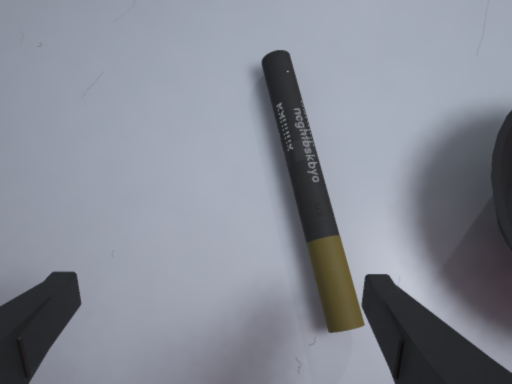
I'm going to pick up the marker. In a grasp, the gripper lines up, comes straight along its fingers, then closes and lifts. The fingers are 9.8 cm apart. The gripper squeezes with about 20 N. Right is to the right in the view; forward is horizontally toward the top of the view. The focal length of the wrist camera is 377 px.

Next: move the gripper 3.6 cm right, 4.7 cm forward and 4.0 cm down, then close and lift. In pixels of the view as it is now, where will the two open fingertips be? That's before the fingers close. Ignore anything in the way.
(203, 191) and (405, 193)

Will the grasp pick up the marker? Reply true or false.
true
